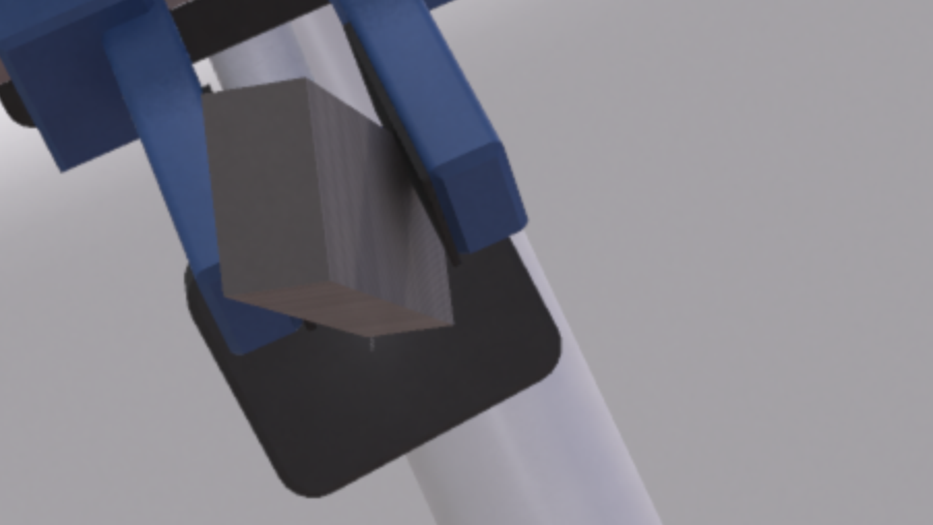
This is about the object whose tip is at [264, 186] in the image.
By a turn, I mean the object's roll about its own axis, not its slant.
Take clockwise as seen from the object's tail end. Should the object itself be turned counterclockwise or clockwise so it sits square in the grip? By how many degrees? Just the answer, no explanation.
17° clockwise
